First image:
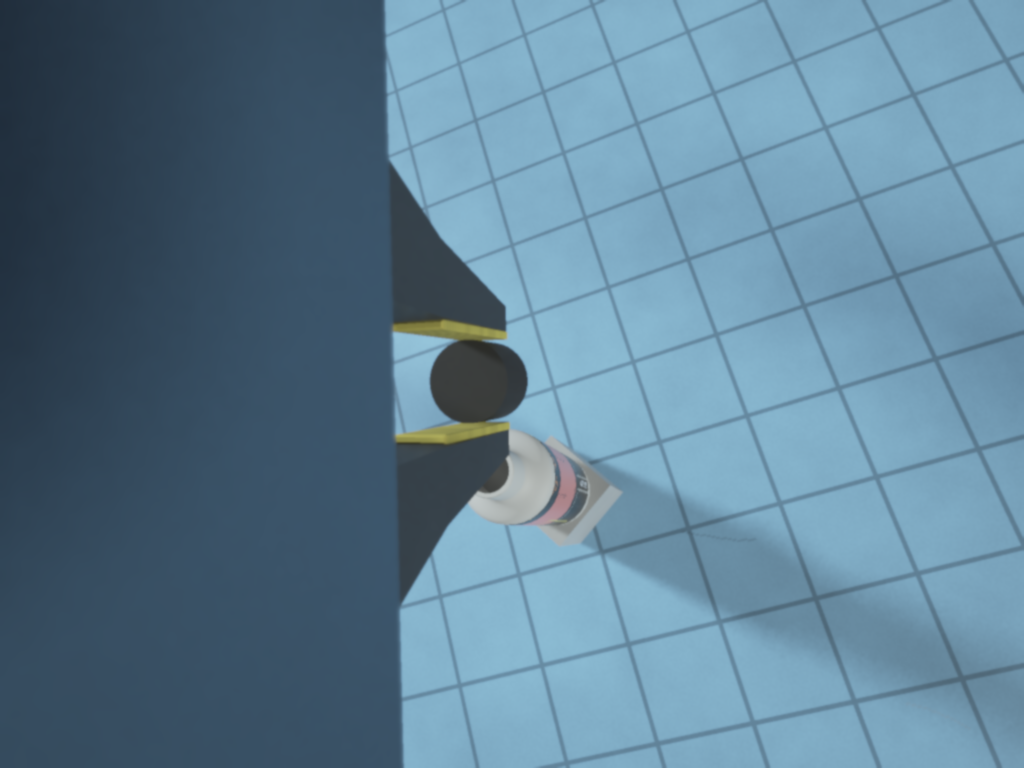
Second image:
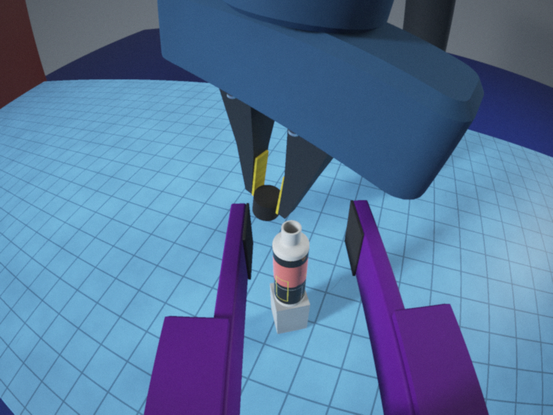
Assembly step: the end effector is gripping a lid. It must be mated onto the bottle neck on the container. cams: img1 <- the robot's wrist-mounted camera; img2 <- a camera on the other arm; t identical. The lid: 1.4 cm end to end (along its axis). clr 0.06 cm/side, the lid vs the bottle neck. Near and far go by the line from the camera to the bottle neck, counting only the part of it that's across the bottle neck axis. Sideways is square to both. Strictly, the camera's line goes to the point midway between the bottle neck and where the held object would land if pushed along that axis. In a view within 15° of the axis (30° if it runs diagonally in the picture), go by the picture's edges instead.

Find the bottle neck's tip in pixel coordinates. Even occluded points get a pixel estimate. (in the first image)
[487, 470]
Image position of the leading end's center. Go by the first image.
[491, 380]
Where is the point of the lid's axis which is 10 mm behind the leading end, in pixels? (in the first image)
[475, 381]
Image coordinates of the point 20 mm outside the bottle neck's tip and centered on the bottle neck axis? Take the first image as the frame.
[458, 462]
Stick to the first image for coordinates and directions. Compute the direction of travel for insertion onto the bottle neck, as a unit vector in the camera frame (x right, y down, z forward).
[0.26, 0.21, 0.94]
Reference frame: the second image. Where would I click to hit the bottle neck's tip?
[291, 227]
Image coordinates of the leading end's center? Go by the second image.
[266, 209]
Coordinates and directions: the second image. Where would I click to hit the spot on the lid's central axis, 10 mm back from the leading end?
[267, 200]
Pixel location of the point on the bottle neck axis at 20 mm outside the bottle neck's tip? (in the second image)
[292, 203]
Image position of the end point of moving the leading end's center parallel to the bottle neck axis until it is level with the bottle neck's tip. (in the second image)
[266, 212]
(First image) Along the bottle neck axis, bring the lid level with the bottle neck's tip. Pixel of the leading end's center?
[494, 382]
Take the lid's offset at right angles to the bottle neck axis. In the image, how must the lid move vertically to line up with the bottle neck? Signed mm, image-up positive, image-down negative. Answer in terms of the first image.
-18.8 mm
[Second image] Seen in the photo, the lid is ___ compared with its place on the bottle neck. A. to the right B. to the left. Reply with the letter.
B
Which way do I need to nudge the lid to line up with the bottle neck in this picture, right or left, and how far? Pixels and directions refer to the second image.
Right, 15.5 mm
